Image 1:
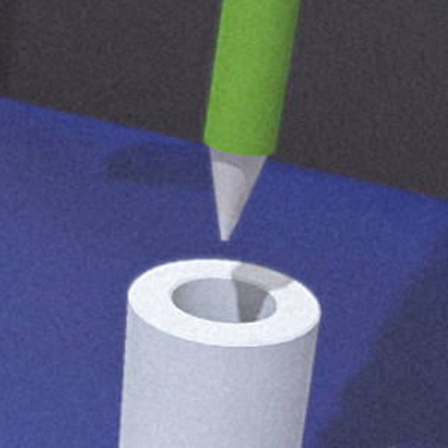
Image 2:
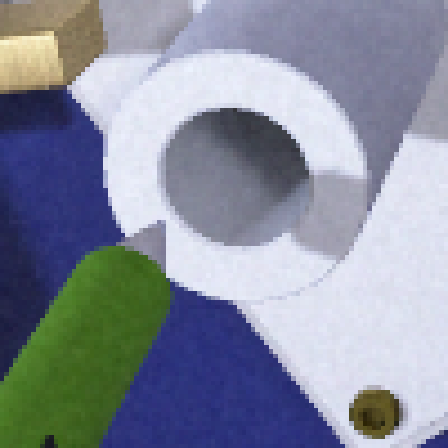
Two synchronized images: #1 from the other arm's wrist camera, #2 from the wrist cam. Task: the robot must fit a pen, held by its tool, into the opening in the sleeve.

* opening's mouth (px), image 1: (224, 297)
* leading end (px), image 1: (224, 239)
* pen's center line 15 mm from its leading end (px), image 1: (241, 131)
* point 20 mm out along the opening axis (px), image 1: (238, 164)
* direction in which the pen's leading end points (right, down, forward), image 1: [-0.13, 0.92, 0.37]
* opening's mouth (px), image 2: (234, 180)
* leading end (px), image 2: (161, 224)
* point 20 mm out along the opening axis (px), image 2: (179, 267)
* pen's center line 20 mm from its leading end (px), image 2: (98, 331)
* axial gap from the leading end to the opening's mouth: 11 mm
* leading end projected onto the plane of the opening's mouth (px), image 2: (191, 179)
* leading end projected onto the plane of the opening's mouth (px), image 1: (217, 310)

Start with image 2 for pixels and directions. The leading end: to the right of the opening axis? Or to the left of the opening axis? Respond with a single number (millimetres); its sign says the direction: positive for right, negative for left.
-4

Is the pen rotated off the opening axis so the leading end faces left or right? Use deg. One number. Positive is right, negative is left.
-1

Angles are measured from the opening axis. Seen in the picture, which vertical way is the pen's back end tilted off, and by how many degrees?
Down, 3°
